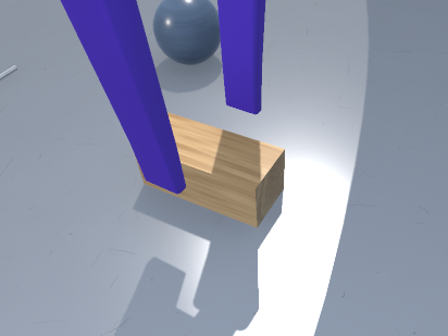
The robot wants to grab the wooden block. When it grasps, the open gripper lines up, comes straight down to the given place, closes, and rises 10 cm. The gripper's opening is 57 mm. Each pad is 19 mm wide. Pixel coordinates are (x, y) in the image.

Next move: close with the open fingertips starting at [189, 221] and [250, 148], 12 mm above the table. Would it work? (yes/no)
yes
